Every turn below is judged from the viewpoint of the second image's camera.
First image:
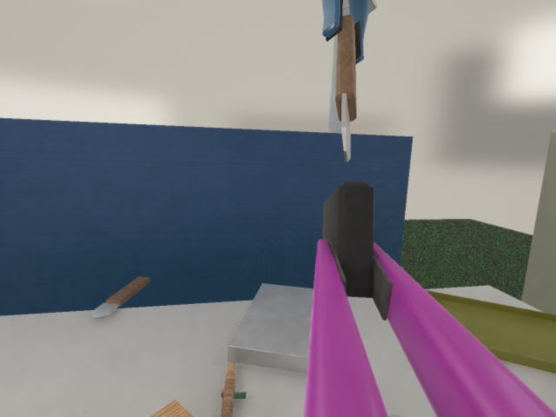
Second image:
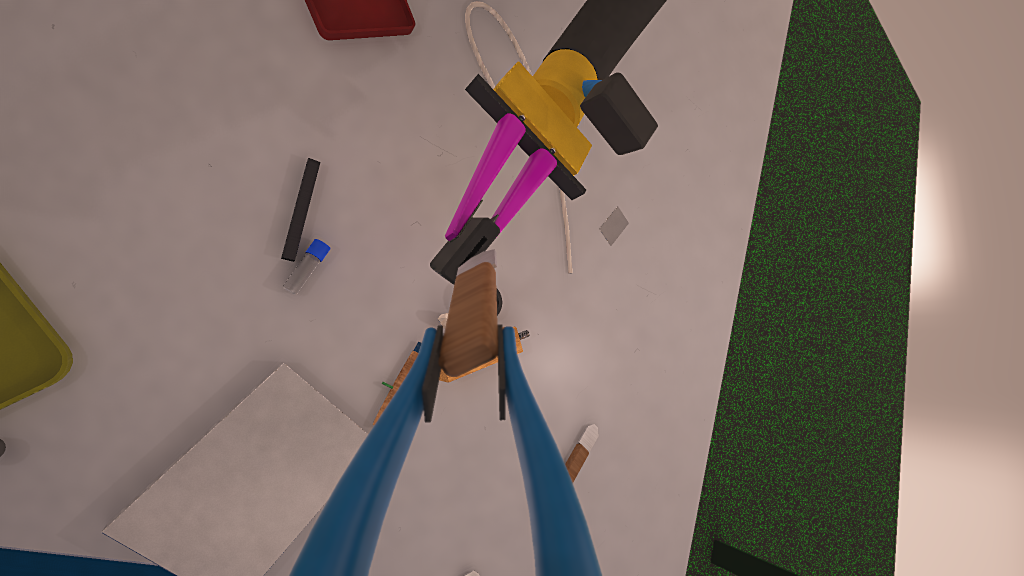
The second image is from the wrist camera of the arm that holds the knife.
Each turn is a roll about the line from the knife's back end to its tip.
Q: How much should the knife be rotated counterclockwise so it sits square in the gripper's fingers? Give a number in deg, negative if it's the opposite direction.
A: -27.9

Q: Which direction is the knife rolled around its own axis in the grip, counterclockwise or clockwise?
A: counterclockwise

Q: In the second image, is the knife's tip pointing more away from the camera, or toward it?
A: away
